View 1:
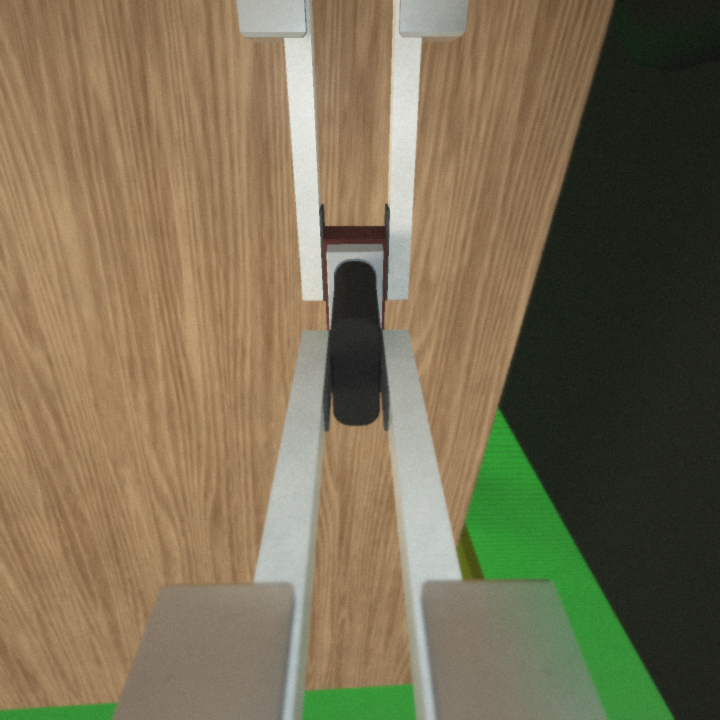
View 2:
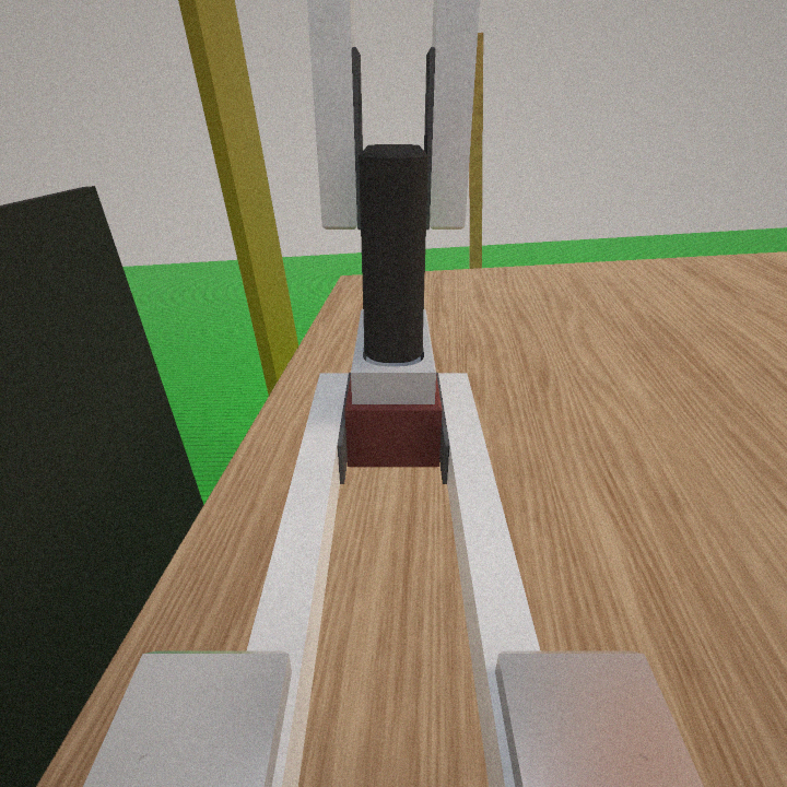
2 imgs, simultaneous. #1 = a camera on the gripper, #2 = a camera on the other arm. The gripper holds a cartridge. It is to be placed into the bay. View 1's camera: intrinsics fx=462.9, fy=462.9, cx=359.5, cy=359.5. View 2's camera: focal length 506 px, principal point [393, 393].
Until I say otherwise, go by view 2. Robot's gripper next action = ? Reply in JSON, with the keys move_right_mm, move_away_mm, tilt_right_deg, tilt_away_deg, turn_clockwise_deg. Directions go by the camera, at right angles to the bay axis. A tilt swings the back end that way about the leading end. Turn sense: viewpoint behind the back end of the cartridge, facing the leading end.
{"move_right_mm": 0.0, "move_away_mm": 0.0, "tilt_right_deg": 0, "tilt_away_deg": 0, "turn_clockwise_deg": 0}

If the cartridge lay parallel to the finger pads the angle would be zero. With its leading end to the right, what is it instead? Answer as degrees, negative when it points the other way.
0
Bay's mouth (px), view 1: [355, 308]
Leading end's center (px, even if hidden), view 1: [355, 309]
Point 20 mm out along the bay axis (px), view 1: [355, 338]
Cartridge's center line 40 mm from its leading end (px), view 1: [356, 377]
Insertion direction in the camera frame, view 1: [-0.01, -0.53, 0.85]
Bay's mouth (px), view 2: [393, 335]
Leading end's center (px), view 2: [393, 334]
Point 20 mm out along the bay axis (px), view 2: [393, 250]
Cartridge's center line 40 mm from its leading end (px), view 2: [393, 148]
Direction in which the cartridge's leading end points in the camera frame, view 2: [0.00, 0.88, 0.48]
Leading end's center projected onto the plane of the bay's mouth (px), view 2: [393, 335]
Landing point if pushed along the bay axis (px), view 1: [355, 308]

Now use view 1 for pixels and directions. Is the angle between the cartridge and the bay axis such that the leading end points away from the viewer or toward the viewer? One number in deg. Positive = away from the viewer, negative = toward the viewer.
0
